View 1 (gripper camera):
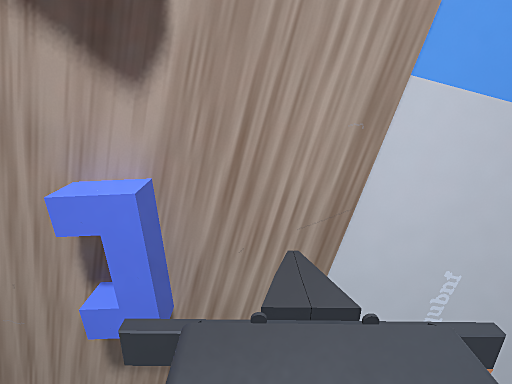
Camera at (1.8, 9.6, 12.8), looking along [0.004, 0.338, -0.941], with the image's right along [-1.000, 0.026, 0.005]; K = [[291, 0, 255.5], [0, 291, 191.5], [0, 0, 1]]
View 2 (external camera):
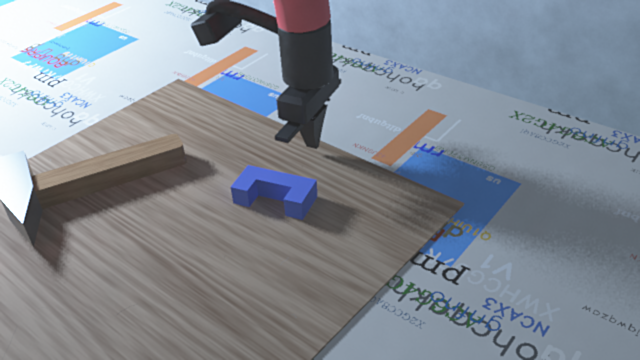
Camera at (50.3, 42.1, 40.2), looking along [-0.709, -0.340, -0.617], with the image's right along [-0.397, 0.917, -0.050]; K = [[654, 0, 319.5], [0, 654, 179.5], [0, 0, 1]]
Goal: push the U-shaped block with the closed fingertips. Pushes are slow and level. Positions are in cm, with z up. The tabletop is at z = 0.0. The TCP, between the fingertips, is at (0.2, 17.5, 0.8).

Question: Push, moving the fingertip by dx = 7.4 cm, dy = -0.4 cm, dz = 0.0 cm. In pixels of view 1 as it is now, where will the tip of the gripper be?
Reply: (136, 258)

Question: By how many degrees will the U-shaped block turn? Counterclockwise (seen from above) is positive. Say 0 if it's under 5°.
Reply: 0

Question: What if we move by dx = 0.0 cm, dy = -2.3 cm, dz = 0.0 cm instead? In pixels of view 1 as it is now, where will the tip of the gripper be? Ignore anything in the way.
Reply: (293, 216)

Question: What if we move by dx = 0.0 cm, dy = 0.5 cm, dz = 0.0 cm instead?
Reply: (292, 269)

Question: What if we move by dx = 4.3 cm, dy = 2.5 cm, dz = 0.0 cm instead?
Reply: (206, 305)

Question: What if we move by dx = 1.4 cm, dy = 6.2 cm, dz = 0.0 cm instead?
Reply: (264, 357)
